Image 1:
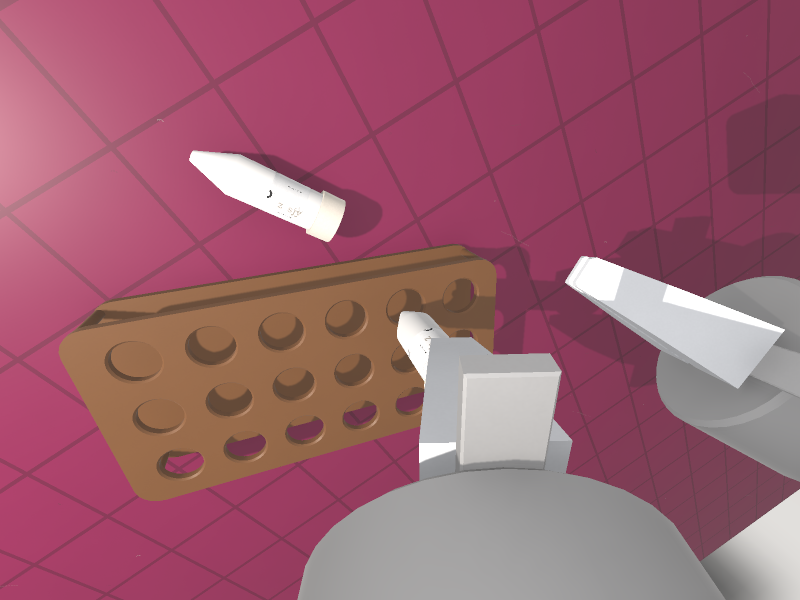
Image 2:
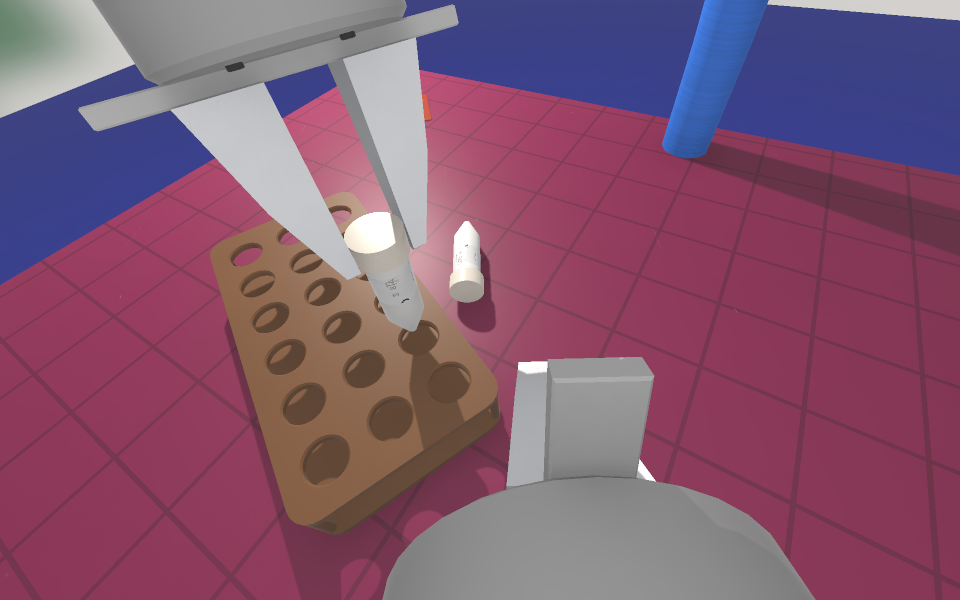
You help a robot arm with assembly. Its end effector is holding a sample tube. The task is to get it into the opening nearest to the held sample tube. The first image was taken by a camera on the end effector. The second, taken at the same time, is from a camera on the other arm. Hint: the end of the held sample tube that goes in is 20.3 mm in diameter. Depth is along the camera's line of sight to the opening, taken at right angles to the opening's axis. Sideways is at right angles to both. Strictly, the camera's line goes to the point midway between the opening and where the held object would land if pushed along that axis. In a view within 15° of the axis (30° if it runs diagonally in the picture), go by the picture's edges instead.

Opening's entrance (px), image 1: (406, 307)
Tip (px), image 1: (404, 315)
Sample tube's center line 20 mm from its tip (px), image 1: (417, 332)
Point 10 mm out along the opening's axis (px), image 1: (412, 315)
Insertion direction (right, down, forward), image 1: [-0.30, -0.39, 0.87]
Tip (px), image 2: (412, 327)
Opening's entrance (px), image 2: (418, 337)
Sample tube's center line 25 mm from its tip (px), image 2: (401, 301)
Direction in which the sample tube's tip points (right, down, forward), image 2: [0.06, 0.60, 0.80]
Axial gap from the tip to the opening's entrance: 6.3 mm
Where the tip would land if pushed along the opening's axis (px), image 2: (414, 333)
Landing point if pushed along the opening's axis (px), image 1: (400, 310)
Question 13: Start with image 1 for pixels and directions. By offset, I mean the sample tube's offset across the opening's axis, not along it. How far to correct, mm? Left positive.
-3.3 mm
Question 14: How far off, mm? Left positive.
3.3 mm
